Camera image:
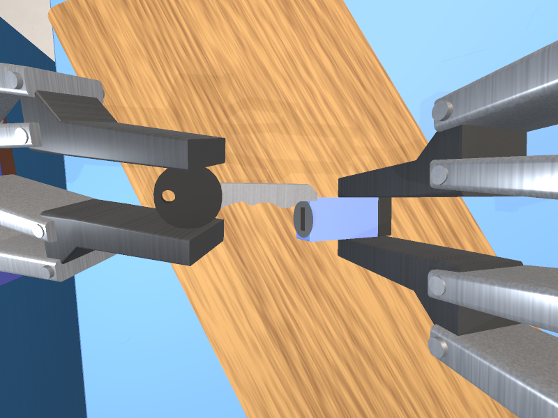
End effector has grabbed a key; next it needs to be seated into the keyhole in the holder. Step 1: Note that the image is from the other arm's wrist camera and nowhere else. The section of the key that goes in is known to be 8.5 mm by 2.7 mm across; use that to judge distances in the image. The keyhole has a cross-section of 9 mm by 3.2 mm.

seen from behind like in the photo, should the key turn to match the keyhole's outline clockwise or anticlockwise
anticlockwise
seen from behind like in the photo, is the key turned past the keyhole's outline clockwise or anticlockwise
clockwise
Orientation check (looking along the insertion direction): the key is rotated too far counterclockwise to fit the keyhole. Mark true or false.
False
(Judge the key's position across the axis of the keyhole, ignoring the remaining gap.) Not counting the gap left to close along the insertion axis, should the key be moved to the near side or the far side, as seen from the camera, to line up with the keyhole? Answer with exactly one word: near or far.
far
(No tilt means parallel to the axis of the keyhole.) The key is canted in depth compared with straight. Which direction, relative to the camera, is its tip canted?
Toward the camera
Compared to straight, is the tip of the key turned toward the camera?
Yes
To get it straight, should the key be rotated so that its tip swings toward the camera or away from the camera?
Away from the camera
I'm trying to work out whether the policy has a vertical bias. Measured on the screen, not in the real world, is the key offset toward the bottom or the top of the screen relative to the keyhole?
Top
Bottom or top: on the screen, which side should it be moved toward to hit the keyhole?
bottom
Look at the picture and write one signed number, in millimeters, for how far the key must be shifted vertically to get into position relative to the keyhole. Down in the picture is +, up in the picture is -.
+8 mm
